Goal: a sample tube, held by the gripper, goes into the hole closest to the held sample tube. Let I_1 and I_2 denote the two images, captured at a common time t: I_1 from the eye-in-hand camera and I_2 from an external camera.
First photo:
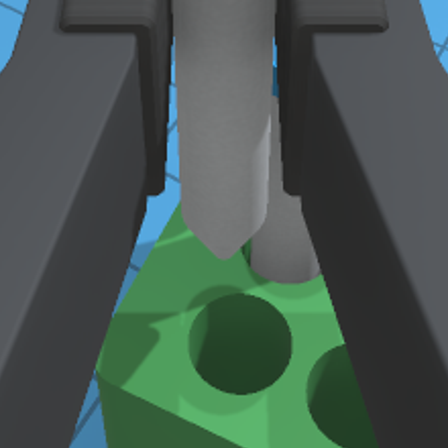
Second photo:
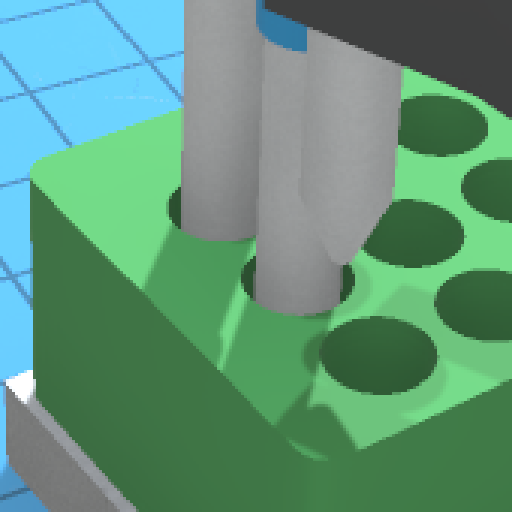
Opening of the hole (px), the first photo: [240, 342]
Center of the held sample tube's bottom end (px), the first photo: [224, 250]
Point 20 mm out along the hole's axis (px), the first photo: [241, 267]
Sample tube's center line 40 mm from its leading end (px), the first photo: [224, 61]
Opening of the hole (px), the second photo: [378, 354]
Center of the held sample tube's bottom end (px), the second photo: [342, 257]
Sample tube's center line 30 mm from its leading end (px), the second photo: [354, 67]
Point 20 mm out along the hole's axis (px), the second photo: [387, 237]
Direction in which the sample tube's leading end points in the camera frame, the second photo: [-0.12, 0.83, 0.55]
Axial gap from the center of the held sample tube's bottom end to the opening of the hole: 1.61 cm
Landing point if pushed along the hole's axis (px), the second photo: [336, 351]
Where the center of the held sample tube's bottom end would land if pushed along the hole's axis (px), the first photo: [224, 310]
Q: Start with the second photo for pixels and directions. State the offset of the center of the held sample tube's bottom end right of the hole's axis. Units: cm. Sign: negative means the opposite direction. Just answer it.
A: -0.56
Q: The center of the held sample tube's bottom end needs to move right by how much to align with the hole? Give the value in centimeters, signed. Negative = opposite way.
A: 0.56
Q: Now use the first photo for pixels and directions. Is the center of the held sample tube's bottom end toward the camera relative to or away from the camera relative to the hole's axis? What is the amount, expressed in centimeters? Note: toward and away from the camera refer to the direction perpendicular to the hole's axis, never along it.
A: Away, 0.51 cm
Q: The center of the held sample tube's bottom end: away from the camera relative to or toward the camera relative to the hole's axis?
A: Away
